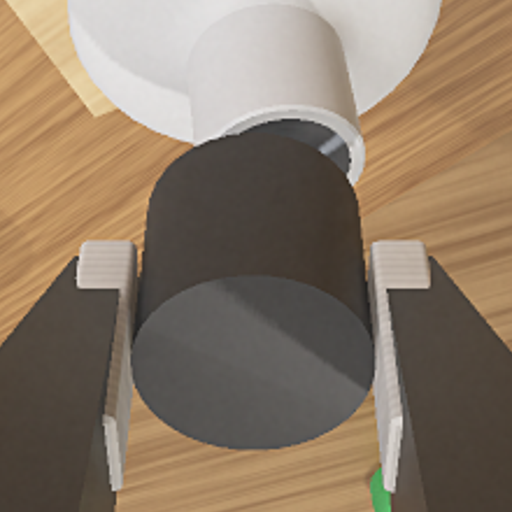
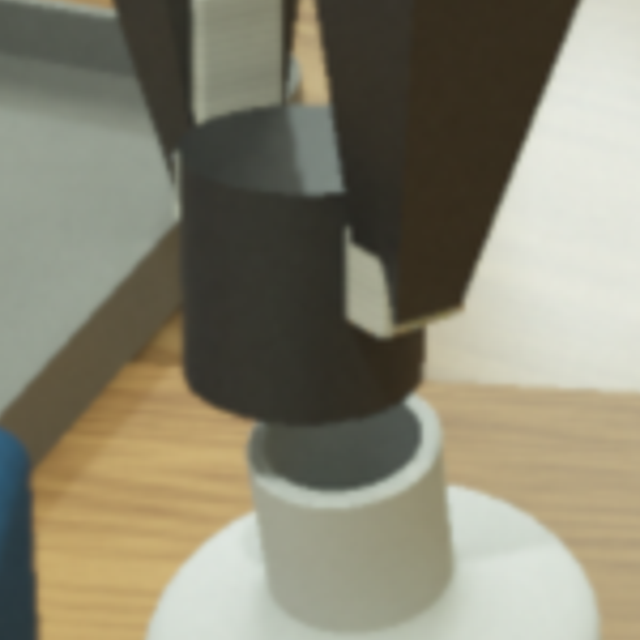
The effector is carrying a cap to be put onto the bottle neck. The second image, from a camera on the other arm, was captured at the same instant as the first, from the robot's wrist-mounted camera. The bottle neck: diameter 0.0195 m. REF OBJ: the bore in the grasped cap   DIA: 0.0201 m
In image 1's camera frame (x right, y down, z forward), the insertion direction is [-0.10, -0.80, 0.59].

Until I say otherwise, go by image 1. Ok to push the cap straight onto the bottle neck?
Not yet. Swing the cap's tail end 4.5° right and 13.0° away from the camera, pivoting on its leading end. Shift the cap 4.1 mm right. Then push it straight on.
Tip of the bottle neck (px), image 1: (282, 168)
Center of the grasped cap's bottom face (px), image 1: (253, 220)
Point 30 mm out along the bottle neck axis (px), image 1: (317, 388)
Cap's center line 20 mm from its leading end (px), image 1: (253, 343)
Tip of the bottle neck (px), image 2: (342, 439)
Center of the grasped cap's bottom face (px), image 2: (303, 372)
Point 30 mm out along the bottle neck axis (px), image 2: (308, 188)
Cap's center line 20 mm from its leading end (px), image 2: (303, 182)
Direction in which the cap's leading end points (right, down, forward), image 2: [-0.01, 0.91, 0.41]
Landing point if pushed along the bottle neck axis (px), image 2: (311, 424)
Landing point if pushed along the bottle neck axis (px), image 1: (247, 176)

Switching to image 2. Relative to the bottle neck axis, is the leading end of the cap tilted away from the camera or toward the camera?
Toward
